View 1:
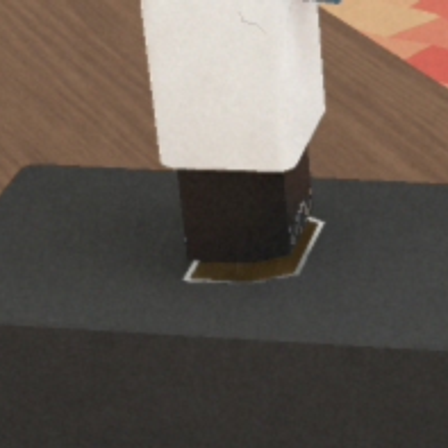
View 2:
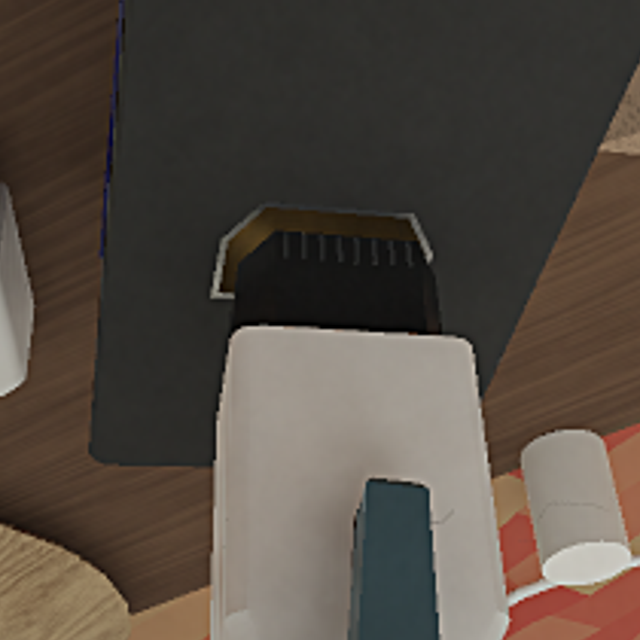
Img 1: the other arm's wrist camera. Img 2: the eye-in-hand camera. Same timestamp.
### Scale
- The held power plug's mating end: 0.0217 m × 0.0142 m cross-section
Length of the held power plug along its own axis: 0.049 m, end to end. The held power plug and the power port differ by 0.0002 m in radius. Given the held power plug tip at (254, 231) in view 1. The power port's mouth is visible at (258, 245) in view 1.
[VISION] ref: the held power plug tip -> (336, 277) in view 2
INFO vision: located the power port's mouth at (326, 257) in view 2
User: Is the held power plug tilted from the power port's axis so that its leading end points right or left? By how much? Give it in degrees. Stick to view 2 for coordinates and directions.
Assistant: right, 2°
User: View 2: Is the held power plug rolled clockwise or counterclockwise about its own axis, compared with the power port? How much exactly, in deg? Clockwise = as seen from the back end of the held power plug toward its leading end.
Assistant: counterclockwise, 2°
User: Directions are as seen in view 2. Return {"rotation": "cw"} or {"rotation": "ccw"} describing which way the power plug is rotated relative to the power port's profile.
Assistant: {"rotation": "ccw"}
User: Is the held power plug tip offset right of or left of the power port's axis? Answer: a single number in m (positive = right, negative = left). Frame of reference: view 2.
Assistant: 0.0009
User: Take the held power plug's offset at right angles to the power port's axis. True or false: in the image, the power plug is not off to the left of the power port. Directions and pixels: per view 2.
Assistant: True
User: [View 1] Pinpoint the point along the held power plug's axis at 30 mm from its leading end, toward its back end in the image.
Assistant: (234, 30)
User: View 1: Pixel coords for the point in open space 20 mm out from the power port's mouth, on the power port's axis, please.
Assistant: (244, 117)
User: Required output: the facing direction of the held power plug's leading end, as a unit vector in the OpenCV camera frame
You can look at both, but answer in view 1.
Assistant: [0.02, 0.81, 0.59]
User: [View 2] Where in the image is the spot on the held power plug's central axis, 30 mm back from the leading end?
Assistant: (348, 520)
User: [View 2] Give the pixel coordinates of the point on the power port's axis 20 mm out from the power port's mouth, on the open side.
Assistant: (339, 406)
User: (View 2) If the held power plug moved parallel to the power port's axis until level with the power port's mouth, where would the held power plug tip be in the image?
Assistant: (334, 257)
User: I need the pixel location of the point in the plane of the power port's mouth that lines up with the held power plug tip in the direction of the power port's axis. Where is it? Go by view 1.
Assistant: (256, 248)
